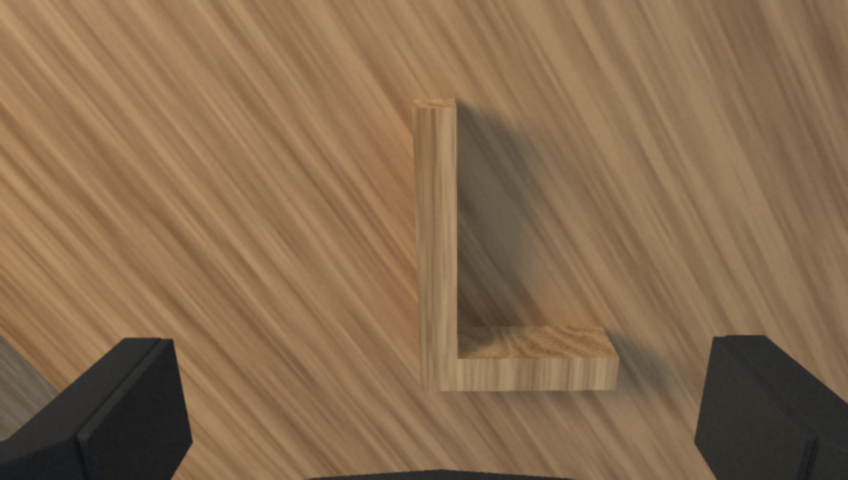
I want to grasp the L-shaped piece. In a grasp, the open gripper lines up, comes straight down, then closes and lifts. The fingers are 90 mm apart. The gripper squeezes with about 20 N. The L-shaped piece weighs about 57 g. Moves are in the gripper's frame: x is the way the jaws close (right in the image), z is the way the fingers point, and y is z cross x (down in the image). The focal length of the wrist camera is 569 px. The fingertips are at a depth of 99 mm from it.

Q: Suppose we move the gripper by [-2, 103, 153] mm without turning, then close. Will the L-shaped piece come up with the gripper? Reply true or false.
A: false

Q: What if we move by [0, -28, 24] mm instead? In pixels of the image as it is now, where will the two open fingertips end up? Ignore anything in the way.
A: [209, 202] and [668, 197]

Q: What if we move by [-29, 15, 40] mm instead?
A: [148, 345] and [504, 343]

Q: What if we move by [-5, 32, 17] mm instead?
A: [217, 468] and [623, 469]
